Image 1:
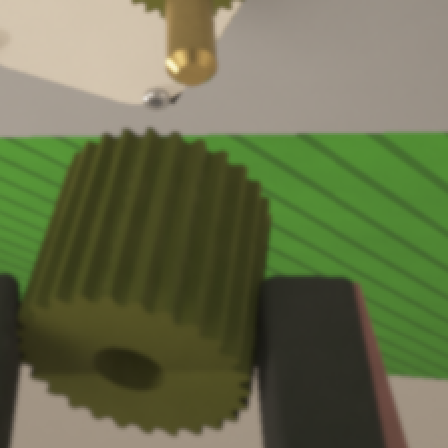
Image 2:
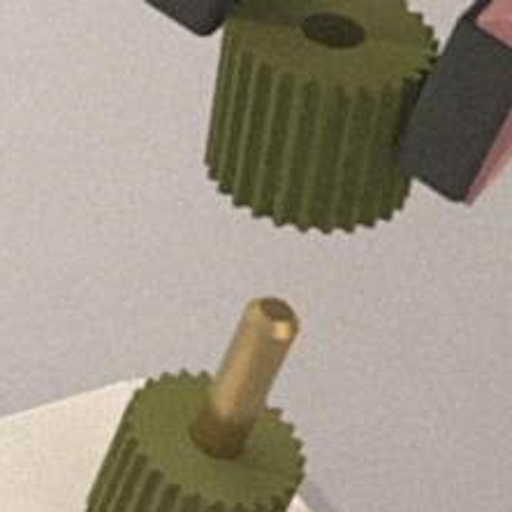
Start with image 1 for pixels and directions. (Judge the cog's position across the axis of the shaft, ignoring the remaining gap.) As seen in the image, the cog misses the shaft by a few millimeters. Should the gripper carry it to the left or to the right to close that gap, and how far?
To the right, 3.8 mm

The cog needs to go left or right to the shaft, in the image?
Right

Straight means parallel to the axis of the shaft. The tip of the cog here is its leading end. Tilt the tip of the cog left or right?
Left
